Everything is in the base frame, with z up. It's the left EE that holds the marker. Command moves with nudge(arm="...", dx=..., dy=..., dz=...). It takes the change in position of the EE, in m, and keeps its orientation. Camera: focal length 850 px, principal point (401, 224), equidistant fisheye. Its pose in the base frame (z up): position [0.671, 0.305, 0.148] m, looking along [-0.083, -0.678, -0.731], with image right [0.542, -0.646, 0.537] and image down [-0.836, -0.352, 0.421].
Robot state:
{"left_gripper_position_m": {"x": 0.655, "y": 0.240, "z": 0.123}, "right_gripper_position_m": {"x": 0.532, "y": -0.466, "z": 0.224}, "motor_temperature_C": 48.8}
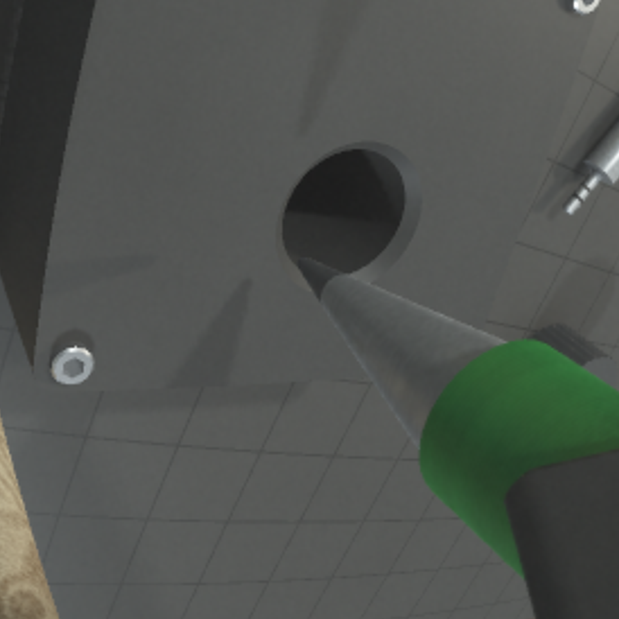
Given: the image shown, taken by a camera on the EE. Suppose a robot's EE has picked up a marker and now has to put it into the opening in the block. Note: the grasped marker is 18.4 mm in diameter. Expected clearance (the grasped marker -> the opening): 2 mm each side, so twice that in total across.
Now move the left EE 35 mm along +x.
nudge(arm="left", dx=0.035, dy=0.000, dz=0.000)
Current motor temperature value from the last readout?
48.8 C
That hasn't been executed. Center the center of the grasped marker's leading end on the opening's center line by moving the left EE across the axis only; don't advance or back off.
nudge(arm="left", dx=0.007, dy=-0.013, dz=0.000)
